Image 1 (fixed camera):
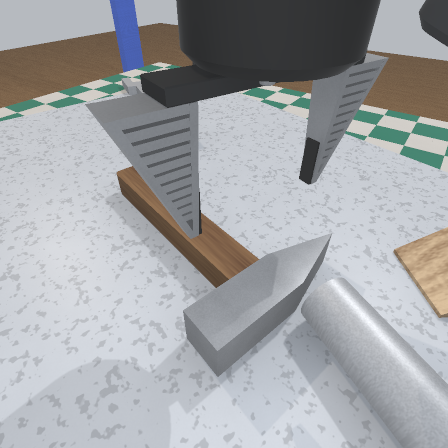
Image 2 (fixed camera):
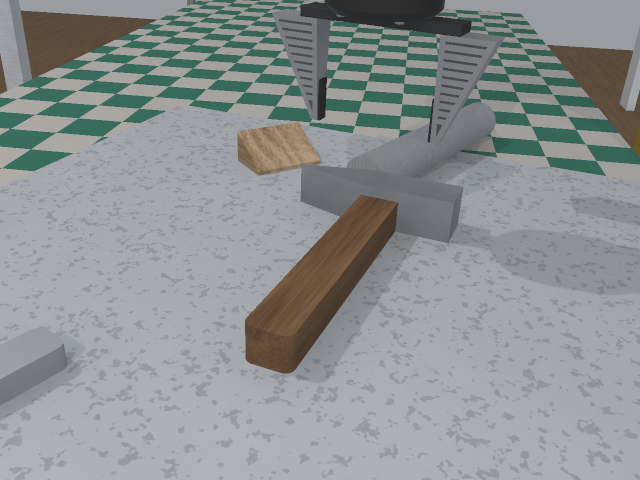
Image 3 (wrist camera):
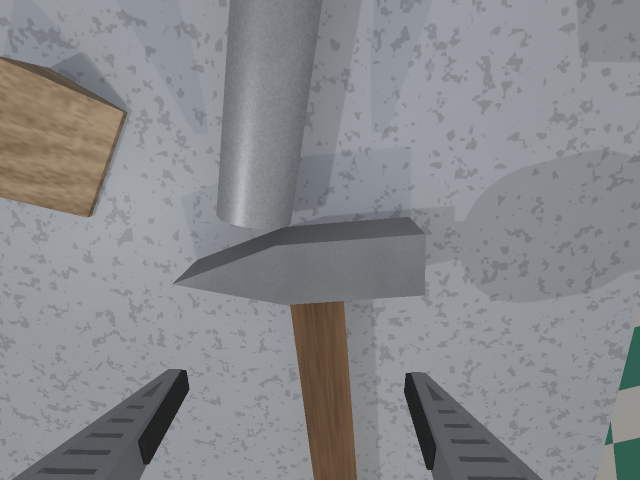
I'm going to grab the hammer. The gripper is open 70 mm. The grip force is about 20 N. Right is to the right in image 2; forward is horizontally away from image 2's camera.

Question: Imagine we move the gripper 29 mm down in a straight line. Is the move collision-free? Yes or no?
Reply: Yes
